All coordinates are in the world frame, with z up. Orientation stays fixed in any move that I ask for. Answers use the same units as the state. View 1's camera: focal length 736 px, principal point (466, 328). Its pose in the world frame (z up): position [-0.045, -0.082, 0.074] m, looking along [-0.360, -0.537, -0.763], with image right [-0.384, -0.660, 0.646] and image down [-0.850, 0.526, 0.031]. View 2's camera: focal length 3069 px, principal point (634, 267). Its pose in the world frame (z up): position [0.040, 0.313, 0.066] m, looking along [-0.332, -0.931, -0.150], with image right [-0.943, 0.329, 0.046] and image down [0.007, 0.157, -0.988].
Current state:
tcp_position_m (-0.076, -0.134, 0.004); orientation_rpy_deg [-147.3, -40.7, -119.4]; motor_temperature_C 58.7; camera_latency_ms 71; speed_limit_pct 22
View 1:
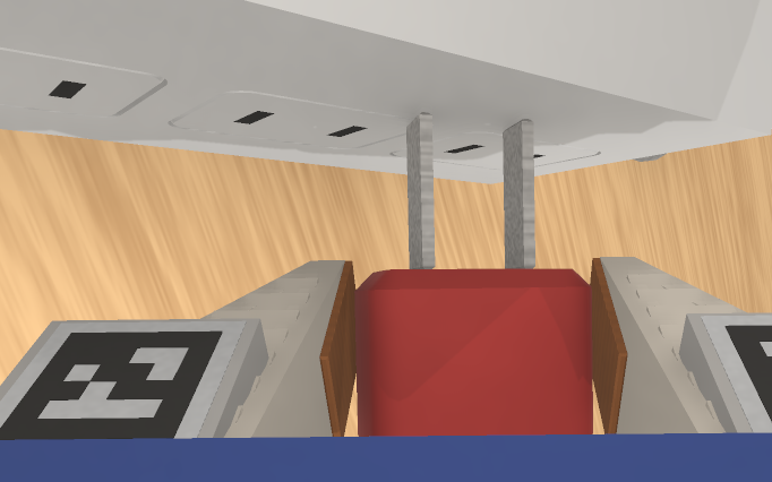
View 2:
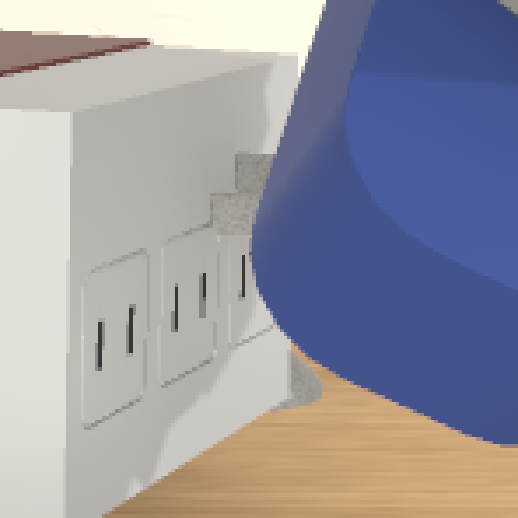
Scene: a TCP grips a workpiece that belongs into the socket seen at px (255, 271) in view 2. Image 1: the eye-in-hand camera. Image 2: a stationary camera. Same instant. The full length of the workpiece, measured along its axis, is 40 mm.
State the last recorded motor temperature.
58.7 C
